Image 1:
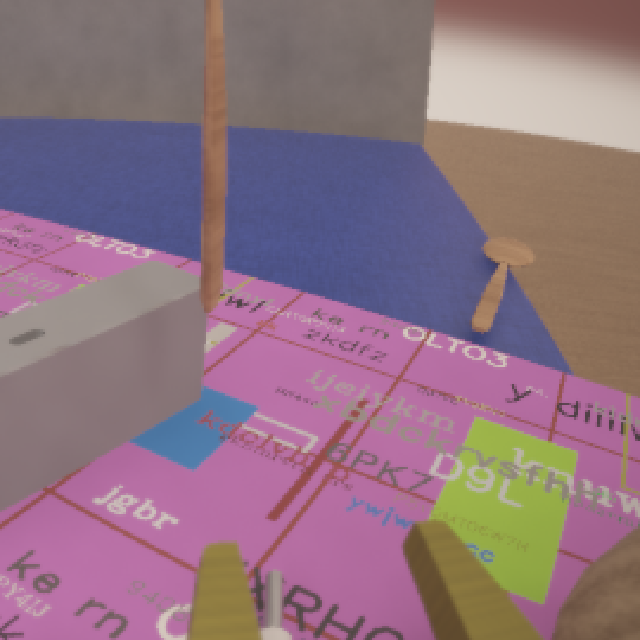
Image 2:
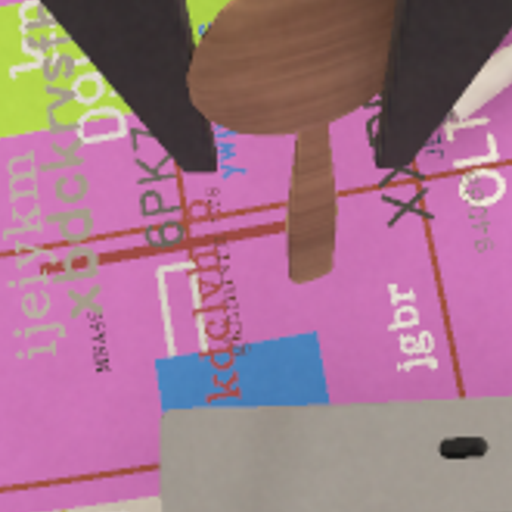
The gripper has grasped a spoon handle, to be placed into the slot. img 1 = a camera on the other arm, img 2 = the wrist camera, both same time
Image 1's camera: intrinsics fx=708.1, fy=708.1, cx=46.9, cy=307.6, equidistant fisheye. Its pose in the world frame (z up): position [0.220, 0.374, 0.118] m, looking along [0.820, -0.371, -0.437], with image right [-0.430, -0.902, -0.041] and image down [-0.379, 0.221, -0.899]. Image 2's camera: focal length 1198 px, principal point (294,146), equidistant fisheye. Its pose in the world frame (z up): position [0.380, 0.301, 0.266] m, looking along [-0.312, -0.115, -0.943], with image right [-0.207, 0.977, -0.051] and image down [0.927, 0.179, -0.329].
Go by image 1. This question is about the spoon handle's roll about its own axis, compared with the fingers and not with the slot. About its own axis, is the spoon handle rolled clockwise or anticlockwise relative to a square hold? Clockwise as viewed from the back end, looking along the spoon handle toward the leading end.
Anticlockwise

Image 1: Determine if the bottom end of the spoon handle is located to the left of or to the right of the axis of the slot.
Right

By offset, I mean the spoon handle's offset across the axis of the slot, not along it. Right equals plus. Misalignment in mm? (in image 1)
42.4 mm

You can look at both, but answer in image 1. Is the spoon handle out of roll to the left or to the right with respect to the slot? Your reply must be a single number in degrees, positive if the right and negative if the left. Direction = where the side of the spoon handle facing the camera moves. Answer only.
17.2

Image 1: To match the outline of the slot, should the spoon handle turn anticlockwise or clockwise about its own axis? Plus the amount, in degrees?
Clockwise, 17.2 degrees

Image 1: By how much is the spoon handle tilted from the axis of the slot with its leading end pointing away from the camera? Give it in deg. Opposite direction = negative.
1.8

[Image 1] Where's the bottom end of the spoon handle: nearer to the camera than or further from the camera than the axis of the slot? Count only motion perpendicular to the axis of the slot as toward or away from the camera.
Nearer

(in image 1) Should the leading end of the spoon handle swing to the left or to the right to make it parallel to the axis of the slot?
Left

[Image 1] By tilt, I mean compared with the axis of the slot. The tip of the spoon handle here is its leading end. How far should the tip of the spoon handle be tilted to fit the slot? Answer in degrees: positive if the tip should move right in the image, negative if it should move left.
-1.5°
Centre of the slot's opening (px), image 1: (27,336)
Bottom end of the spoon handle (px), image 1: (210,308)
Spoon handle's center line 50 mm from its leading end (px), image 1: (214,84)
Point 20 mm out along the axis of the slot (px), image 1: (22,258)
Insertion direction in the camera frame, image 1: [0.04, 0.90, 0.44]
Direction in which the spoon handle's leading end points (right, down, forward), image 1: [0.07, 0.88, 0.46]
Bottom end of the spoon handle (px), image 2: (311,275)
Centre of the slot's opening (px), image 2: (463,447)
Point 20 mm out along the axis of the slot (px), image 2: (473,437)
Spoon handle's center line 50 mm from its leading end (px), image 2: (311,196)
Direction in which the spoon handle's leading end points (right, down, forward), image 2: [0.01, 0.33, 0.94]
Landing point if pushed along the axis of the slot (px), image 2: (312,287)
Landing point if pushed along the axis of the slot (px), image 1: (208,346)
